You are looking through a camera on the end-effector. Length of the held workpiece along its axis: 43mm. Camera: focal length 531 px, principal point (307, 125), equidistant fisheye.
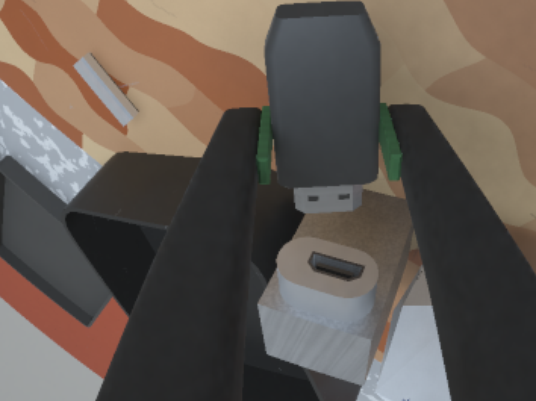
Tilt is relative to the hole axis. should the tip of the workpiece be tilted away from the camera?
yes

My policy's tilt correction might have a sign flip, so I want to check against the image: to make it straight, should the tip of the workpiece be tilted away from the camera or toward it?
The tip should be tilted away from the camera.

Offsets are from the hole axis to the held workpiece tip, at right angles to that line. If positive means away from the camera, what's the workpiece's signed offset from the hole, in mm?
-15.5 mm

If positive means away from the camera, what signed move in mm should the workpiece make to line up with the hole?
+15.5 mm

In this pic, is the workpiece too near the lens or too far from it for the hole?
Too near

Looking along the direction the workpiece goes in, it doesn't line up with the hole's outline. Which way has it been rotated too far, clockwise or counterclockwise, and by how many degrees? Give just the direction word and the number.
counterclockwise 23

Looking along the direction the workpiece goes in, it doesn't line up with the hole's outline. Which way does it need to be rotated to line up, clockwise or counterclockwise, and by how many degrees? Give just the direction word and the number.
clockwise 23

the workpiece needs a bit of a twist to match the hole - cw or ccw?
cw

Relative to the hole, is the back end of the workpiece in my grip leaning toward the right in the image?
No

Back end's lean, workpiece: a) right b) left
b

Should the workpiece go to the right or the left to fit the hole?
It should go to the right.

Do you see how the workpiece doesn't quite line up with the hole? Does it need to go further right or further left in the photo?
It needs to go further right.

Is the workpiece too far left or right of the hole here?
left
